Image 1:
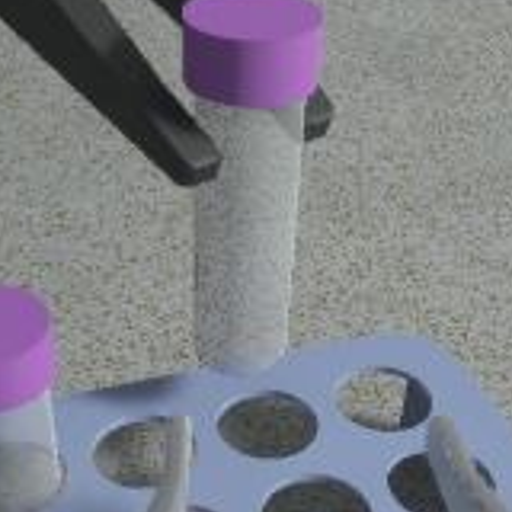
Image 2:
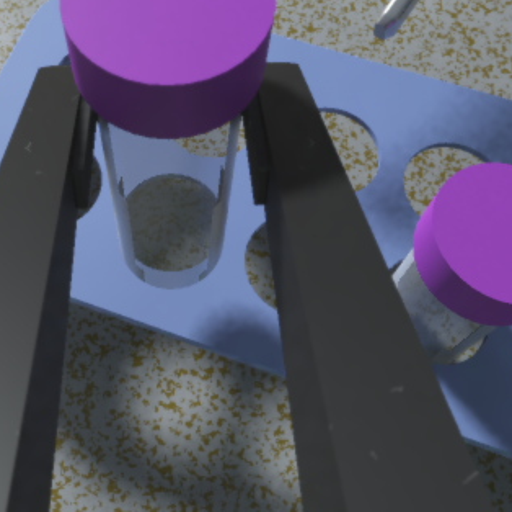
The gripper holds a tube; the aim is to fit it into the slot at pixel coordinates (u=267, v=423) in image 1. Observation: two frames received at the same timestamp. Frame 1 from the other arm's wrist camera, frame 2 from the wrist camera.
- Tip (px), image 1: (239, 350)
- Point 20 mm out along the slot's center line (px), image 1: (272, 344)
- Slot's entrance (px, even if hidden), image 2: (171, 220)
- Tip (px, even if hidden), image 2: (171, 240)
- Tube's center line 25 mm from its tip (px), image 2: (170, 176)
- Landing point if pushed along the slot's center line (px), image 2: (172, 266)
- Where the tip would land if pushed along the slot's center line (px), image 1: (237, 399)

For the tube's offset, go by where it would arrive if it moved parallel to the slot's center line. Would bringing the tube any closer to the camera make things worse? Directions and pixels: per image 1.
No

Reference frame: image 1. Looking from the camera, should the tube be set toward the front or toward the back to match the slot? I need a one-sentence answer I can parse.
It should be set toward the front.

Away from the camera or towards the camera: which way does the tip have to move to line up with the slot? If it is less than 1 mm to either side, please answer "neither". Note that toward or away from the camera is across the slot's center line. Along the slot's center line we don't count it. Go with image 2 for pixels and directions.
Away
